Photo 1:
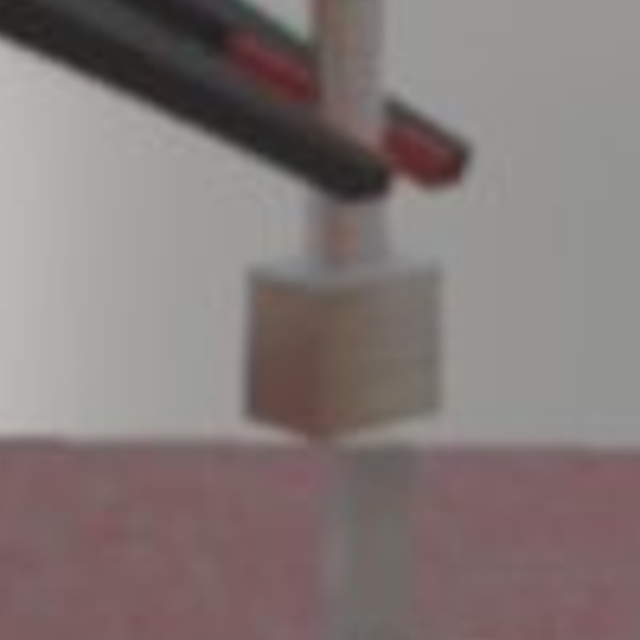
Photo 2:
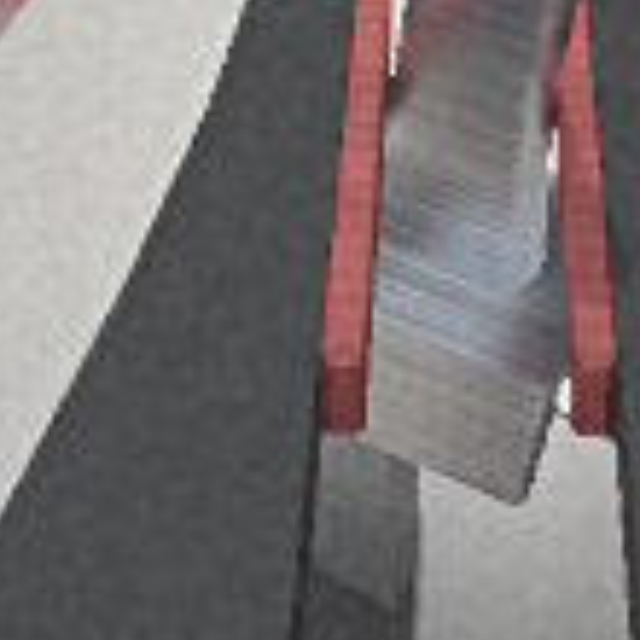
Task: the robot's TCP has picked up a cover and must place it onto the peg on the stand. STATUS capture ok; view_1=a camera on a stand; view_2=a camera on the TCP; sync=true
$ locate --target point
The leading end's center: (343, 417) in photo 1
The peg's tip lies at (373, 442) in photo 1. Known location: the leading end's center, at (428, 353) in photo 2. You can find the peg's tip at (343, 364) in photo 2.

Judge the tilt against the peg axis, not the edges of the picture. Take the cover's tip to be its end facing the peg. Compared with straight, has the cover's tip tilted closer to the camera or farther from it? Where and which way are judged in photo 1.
Farther from the camera.
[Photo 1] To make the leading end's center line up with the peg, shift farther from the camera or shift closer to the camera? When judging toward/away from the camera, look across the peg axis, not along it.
Farther
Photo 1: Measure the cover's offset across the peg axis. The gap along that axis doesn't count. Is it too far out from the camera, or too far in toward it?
Too far in toward the camera, 4 mm.
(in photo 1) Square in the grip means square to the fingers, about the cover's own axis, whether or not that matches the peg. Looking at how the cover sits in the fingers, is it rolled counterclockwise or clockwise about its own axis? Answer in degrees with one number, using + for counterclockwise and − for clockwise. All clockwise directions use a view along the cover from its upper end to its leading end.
-19.4
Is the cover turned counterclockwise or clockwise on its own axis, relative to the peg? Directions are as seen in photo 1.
Counterclockwise
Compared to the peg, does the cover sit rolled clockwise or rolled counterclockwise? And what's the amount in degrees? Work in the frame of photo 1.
Counterclockwise, 5.5 degrees
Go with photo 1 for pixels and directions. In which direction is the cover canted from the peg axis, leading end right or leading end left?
Right
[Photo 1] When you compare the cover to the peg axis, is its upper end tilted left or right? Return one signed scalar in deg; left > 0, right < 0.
2.8
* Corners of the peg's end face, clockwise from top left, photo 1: (330, 442), (393, 435), (416, 443), (353, 449)
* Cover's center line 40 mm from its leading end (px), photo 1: (346, 35)
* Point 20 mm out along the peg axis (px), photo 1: (385, 253)
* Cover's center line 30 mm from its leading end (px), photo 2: (473, 93)
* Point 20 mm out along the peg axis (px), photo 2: (329, 203)
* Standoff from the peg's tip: 3 mm
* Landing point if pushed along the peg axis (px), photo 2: (428, 377)
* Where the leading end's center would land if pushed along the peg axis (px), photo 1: (341, 450)
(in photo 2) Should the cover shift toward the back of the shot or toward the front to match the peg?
Toward the back
